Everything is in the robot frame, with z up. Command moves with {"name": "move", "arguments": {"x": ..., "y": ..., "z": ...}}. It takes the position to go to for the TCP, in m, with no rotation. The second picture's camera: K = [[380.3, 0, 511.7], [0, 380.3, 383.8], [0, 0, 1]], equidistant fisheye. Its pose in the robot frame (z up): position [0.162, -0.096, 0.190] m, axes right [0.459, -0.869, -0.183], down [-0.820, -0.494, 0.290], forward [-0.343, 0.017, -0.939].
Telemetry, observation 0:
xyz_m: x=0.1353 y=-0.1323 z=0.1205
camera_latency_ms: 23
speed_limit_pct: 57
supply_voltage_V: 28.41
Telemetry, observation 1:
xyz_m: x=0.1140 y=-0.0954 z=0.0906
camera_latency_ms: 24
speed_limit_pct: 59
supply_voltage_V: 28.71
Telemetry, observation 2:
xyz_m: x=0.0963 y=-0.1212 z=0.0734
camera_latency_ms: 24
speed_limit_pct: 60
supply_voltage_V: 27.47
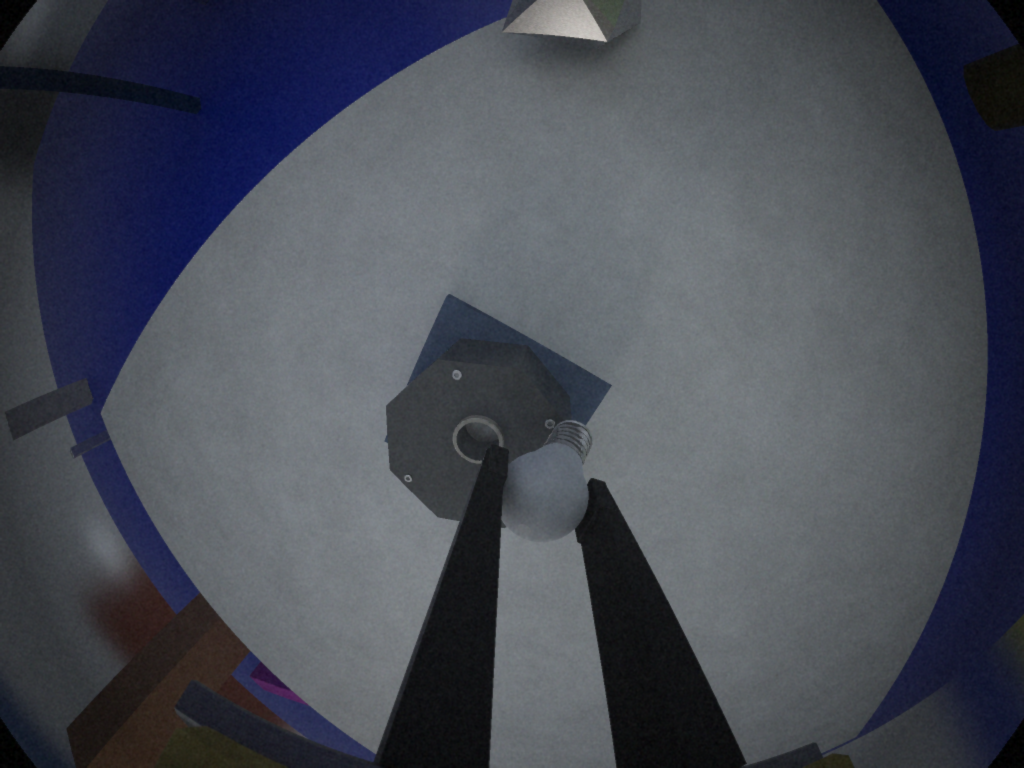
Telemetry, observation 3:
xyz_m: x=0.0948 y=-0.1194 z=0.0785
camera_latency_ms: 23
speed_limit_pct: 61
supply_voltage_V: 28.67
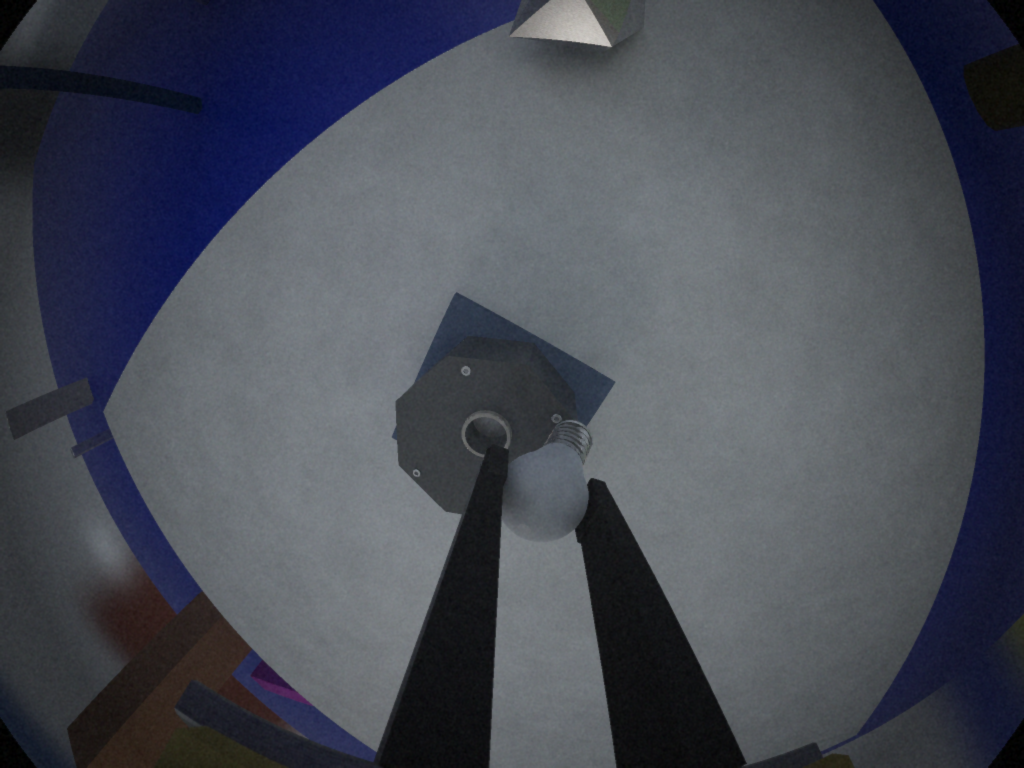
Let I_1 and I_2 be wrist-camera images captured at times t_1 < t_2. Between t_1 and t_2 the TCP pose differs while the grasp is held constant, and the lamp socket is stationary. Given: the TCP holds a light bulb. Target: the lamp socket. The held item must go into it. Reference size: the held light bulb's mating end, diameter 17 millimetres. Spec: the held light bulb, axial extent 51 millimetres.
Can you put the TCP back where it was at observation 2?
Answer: {"name": "move", "arguments": {"x": 0.0963, "y": -0.1212, "z": 0.0734}}

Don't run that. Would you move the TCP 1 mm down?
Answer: {"name": "move", "arguments": {"x": 0.0948, "y": -0.1194, "z": 0.0775}}
